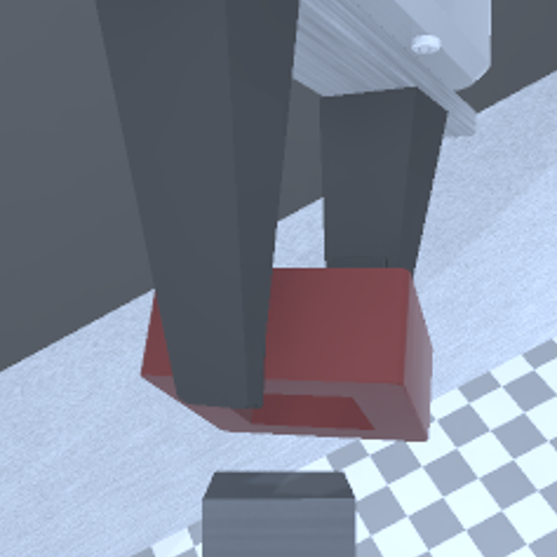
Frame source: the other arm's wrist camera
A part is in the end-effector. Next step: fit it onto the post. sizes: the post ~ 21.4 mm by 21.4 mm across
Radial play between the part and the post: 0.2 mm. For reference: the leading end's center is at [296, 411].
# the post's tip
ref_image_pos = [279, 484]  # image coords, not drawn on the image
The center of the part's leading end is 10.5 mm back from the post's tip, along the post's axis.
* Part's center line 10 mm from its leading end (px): [302, 351]
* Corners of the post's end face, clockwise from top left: [214, 471], [343, 471], [356, 498], [202, 499]
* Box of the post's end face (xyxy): [202, 471, 356, 499]
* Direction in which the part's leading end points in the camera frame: [-0.10, 0.94, -0.33]
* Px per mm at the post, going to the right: 6.6
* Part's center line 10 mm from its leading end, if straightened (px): [296, 348]
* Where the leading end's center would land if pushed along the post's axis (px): [296, 478]

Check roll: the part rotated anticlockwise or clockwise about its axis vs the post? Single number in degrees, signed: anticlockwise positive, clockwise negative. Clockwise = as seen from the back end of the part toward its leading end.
-16

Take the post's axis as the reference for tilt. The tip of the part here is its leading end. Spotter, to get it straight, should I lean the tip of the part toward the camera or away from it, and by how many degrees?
Away from the camera, 19°

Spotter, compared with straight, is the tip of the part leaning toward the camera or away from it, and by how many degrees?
Toward the camera, 19°

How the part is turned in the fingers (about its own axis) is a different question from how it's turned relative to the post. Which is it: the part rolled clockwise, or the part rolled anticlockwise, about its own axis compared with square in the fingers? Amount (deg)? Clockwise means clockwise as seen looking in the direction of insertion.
Anticlockwise, 14°

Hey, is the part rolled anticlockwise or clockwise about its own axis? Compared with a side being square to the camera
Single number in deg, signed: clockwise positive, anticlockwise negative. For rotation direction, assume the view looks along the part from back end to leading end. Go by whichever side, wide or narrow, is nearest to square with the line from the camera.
+15

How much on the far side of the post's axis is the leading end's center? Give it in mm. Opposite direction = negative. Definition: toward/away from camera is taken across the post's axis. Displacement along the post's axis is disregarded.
+4.2

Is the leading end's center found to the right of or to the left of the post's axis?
Right
